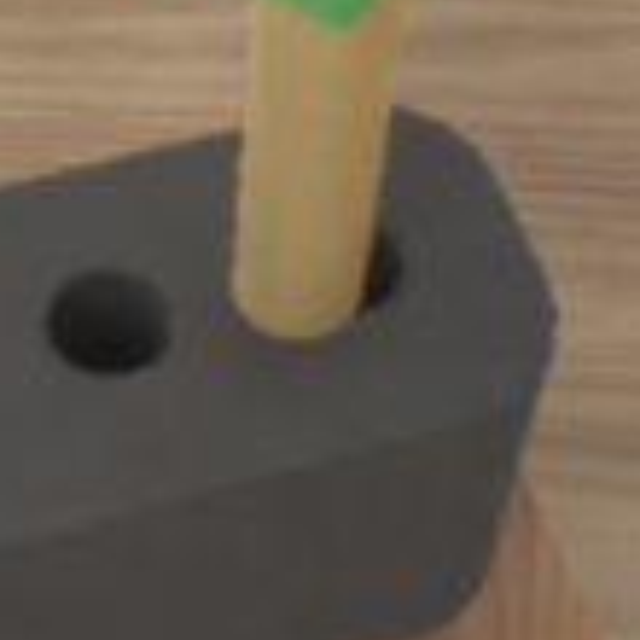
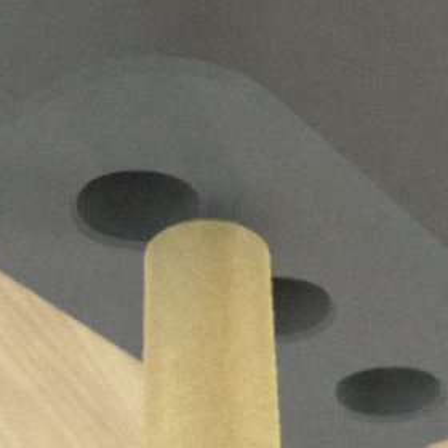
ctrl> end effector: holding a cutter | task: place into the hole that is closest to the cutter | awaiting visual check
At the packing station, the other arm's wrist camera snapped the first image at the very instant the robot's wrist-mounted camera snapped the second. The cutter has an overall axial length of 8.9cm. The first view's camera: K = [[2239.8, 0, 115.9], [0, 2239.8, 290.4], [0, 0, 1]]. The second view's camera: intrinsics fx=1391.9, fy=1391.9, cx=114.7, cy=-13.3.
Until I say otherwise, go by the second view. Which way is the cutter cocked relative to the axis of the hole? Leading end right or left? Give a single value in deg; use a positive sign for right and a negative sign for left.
0
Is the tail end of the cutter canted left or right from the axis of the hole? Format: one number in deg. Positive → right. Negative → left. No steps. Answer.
0
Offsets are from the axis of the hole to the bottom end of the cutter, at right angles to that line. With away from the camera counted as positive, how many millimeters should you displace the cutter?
-2 mm
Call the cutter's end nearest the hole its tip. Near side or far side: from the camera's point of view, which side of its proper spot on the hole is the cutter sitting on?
Far side
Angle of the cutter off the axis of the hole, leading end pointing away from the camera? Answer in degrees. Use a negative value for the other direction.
0
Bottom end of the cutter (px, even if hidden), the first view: (296, 293)
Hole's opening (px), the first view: (338, 260)
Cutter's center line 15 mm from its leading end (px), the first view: (310, 167)
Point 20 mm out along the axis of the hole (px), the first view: (362, 89)
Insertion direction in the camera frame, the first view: [0.00, 0.57, 0.82]
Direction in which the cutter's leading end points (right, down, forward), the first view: [0.00, 0.57, 0.82]
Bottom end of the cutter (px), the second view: (206, 245)
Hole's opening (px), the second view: (138, 212)
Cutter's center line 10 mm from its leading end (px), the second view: (209, 364)
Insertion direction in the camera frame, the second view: [0.03, -0.72, 0.69]
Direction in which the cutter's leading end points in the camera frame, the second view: [0.03, -0.72, 0.69]
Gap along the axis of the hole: 2 mm
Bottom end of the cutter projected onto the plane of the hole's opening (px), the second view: (206, 225)
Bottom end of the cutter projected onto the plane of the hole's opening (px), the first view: (294, 306)
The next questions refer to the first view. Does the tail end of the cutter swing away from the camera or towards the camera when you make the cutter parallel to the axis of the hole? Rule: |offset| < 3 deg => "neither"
neither
